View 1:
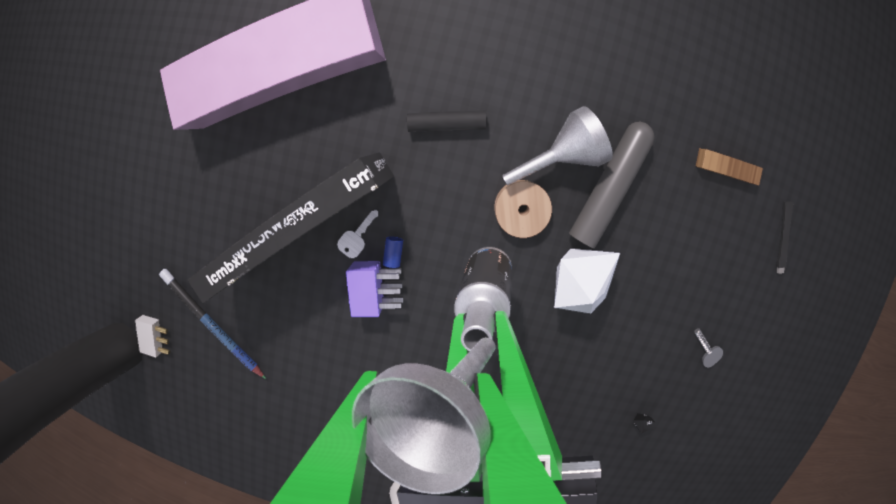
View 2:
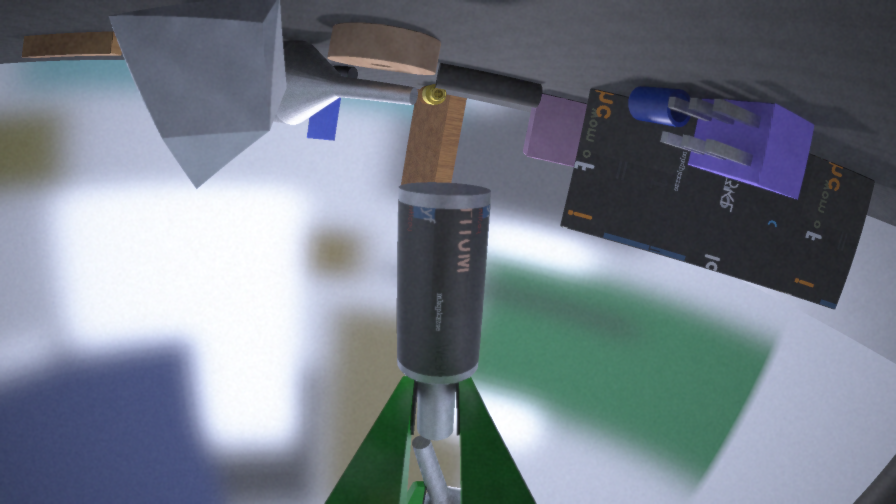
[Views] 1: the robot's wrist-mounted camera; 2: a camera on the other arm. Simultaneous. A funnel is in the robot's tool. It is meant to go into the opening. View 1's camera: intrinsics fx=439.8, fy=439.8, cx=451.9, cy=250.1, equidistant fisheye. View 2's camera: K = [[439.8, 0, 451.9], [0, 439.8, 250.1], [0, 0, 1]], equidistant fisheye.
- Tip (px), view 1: [486, 345]
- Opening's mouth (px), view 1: [476, 340]
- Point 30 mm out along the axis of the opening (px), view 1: [469, 376]
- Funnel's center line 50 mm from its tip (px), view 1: [444, 400]
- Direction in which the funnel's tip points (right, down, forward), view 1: [0.37, -0.20, 0.91]
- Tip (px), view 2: [421, 442]
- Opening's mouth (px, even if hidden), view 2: [435, 429]
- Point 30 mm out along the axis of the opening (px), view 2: [433, 479]
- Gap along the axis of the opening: 8.3 mm
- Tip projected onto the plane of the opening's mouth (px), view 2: [421, 427]
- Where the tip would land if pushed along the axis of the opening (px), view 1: [488, 336]
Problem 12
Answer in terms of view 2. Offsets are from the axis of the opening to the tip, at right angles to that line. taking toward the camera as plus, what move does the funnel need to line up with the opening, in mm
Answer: +1.4 mm
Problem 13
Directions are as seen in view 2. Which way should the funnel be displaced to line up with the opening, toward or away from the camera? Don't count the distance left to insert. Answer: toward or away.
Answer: toward
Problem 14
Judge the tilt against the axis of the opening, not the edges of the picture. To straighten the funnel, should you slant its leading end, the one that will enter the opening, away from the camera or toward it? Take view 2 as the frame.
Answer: away
